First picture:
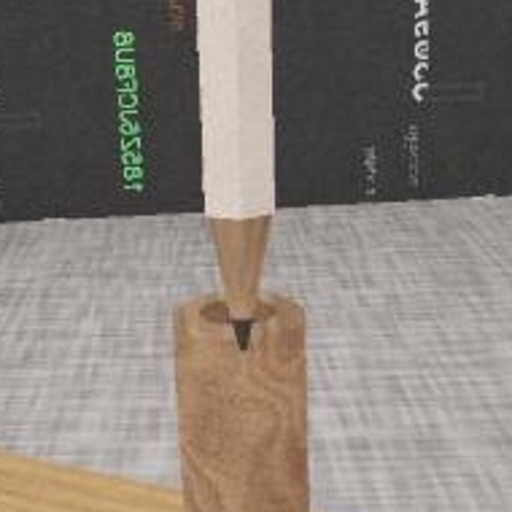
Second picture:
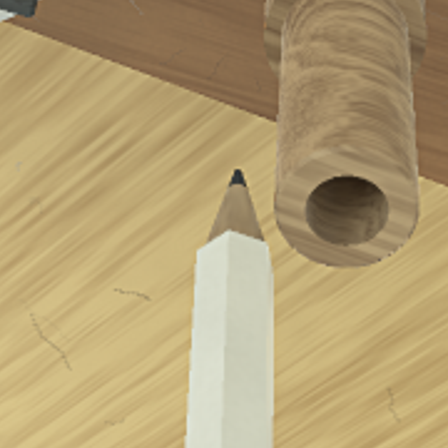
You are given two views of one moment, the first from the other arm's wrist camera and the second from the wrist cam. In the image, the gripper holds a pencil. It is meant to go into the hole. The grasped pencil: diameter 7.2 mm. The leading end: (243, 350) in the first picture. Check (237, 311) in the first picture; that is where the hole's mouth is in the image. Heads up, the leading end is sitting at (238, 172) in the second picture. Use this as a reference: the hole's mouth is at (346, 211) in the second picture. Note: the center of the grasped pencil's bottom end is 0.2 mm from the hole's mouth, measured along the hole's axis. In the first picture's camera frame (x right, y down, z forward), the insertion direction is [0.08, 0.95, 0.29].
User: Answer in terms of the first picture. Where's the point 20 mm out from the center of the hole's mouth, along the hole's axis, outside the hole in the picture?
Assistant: (230, 123)
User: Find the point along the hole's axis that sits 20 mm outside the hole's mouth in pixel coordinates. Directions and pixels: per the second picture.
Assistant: (348, 345)
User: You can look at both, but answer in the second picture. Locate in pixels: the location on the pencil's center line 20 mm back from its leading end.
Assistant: (234, 309)
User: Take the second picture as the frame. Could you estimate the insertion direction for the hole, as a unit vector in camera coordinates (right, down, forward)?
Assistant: [0.00, -0.71, 0.70]
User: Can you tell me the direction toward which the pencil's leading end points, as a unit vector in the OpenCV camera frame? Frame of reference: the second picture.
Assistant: [-0.02, -0.72, 0.69]
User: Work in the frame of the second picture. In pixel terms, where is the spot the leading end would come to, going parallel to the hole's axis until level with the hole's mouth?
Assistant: (238, 171)
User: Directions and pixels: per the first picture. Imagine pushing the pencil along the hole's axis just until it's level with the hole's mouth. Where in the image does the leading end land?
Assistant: (243, 351)
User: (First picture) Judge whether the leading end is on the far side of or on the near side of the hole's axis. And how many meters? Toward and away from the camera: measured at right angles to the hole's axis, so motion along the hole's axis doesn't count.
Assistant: Near side, 0.0112 m
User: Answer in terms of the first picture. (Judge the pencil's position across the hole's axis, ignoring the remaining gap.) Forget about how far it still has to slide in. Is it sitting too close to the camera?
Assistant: Yes
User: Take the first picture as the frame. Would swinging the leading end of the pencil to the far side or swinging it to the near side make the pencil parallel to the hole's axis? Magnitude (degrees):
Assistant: Far side, 2 degrees
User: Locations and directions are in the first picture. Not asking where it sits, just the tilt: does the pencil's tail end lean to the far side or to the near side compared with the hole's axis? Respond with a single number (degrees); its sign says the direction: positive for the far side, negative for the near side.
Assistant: 2
